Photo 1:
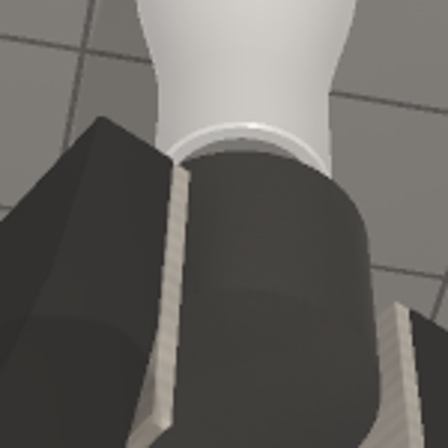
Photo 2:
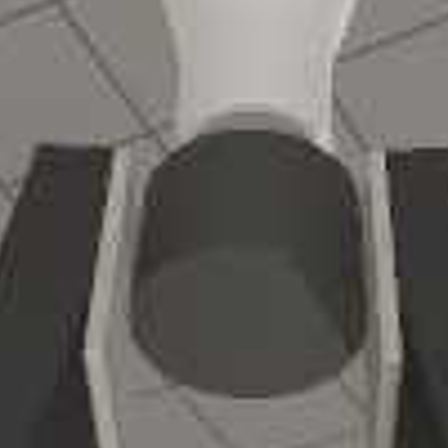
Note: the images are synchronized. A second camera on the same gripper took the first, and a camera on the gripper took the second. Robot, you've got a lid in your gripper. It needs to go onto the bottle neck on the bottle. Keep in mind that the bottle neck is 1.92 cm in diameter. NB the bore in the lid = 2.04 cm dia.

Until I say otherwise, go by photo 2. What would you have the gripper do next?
It's lined up and straight, so push it straight on.
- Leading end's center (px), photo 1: [242, 248]
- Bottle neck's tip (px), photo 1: [241, 198]
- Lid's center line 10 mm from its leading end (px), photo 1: [241, 324]
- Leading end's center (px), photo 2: [252, 208]
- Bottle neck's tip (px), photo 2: [253, 161]
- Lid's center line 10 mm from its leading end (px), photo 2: [249, 270]
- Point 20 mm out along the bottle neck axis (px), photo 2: [249, 282]
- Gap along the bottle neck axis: 0.79 cm
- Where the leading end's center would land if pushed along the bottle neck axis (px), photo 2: [253, 163]
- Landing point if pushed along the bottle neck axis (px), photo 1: [243, 195]

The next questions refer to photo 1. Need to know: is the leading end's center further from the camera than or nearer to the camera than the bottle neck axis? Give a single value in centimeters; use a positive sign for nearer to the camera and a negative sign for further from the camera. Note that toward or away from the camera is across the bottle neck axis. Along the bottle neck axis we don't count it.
+0.04
